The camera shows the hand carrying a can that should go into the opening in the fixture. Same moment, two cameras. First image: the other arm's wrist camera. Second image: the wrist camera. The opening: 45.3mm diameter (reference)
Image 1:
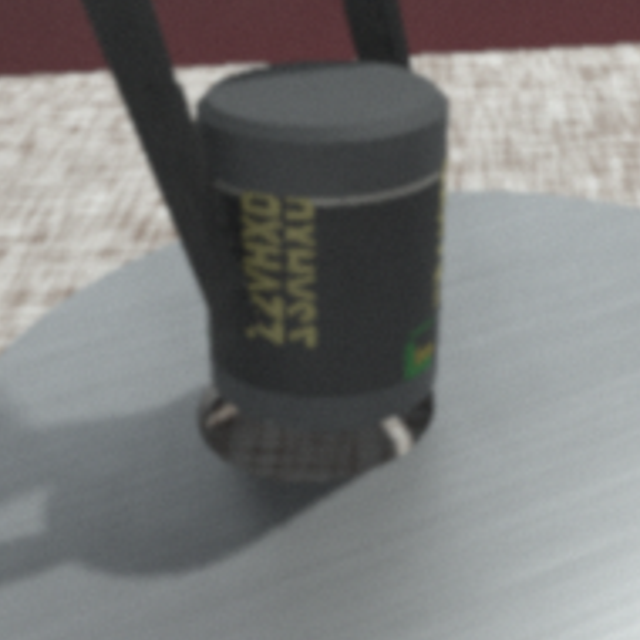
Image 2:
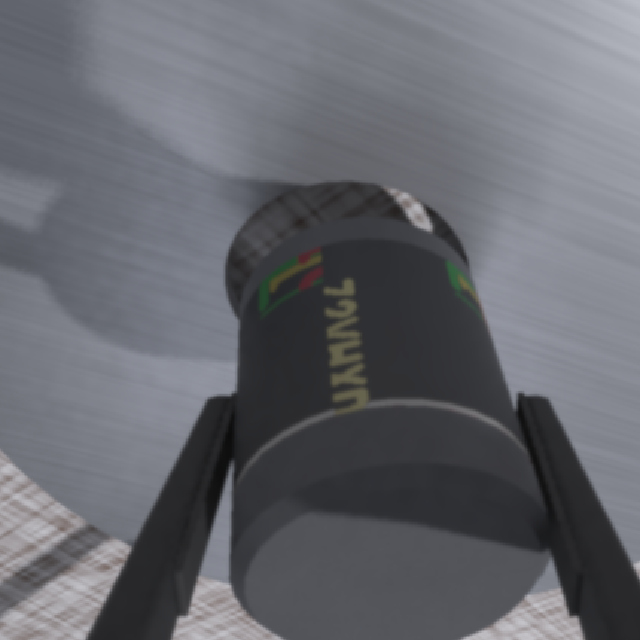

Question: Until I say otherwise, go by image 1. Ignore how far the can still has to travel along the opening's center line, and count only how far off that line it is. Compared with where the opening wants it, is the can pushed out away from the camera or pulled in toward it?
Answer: Pushed out
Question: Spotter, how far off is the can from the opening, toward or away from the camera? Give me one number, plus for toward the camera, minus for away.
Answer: -1 mm
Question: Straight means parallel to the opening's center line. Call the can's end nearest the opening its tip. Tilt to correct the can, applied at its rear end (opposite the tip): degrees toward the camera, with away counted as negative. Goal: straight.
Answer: 4°
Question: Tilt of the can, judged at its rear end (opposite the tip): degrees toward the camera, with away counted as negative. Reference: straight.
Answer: -4°
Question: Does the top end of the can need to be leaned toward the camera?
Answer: Yes
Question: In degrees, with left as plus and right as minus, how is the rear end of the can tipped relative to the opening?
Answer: -4°
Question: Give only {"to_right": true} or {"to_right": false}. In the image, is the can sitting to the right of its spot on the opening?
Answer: {"to_right": true}
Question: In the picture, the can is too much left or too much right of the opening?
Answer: Too much right
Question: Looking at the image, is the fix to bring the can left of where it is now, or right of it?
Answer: The fix is to bring it left.
